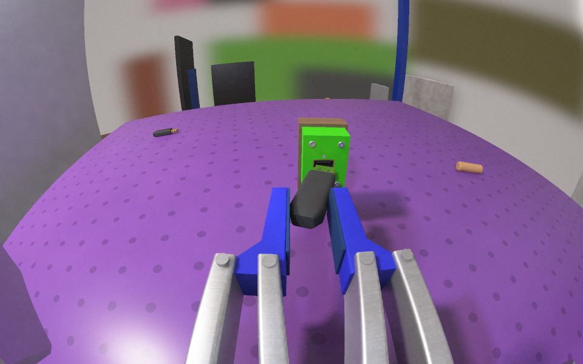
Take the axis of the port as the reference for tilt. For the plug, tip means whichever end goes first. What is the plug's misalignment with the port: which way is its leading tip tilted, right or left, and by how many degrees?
Right, 17 degrees
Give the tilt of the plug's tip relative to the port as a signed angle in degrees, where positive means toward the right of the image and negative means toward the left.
+17°
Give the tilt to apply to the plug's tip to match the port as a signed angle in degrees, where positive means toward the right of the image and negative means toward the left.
-17°
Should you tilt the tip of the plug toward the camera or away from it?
toward
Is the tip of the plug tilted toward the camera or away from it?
away
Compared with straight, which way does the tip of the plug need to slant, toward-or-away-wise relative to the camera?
Toward the camera
